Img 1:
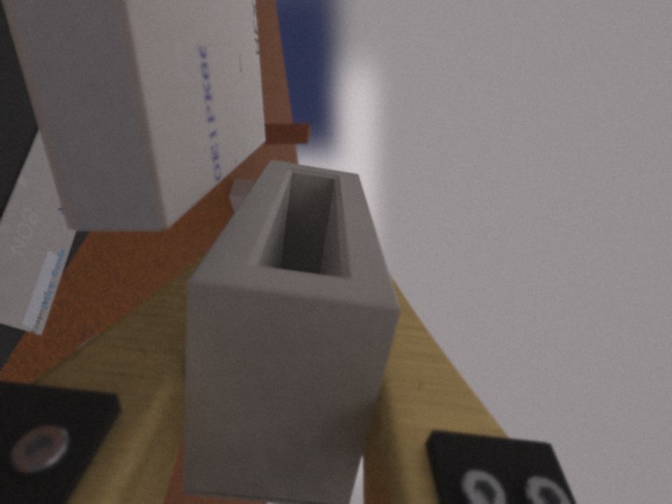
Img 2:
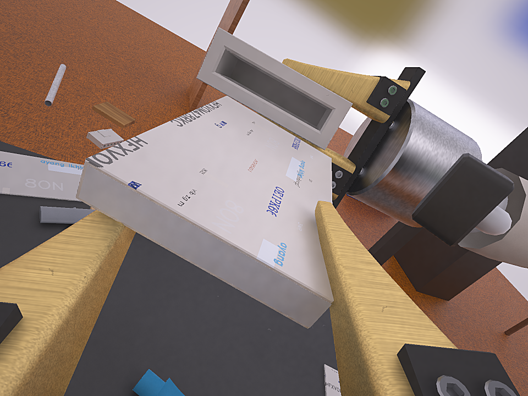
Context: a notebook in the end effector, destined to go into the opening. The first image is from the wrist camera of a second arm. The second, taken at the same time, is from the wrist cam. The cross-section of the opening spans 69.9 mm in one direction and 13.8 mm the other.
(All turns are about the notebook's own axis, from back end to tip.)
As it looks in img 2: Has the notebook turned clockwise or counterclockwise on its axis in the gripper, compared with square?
clockwise

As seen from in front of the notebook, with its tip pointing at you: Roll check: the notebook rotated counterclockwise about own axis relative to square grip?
yes

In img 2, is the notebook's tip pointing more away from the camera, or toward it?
away

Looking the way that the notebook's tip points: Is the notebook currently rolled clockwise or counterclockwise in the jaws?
clockwise
